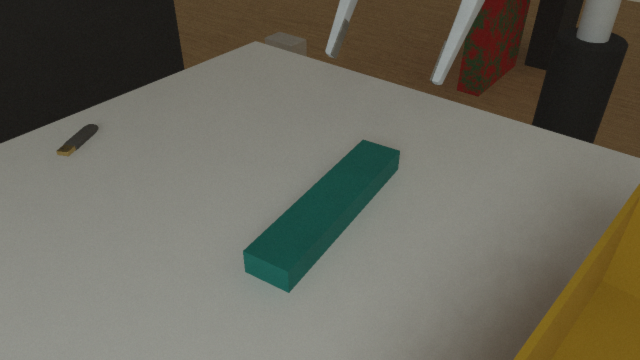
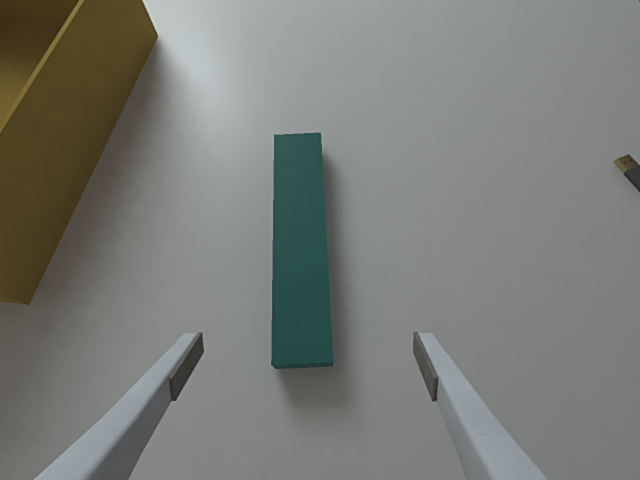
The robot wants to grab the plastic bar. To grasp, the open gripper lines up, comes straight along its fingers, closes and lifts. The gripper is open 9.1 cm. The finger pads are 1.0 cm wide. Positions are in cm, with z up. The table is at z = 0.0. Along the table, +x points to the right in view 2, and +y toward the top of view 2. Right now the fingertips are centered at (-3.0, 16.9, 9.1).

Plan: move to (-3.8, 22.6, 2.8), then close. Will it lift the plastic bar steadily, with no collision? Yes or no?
No

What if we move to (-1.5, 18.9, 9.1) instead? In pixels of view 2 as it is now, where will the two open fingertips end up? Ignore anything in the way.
(241, 298) and (441, 297)

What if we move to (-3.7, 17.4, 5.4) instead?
(212, 345) and (384, 345)

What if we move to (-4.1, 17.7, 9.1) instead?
(180, 325) and (385, 324)

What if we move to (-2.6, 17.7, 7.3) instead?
(225, 332) and (413, 332)

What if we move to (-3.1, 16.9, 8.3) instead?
(206, 345) and (407, 344)

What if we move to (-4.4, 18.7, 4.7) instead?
(206, 323) and (368, 323)

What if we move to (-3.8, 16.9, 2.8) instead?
(222, 362) and (378, 362)

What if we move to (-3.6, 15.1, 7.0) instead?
(199, 389) and (395, 390)
